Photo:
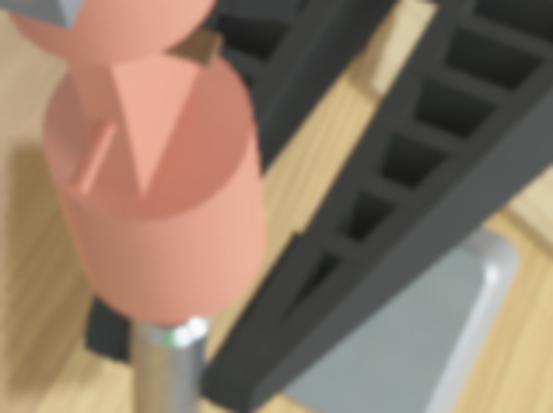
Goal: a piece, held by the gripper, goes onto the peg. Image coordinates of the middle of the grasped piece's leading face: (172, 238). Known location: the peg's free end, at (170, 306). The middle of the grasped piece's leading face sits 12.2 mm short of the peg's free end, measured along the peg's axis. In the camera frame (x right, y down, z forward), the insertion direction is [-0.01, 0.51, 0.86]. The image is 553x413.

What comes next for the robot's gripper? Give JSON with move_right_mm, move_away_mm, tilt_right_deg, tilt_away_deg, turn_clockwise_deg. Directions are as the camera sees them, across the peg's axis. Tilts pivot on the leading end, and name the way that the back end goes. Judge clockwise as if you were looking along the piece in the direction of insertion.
{"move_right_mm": 0.0, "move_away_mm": -0.1, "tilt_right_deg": 6, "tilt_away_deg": 6, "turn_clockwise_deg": 0}
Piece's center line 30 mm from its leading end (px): (133, 70)
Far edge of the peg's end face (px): (171, 281)
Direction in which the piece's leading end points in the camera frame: [0.10, 0.41, 0.91]
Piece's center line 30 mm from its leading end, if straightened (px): (178, 34)
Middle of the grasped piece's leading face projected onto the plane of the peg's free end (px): (170, 305)
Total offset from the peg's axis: 0.1 mm
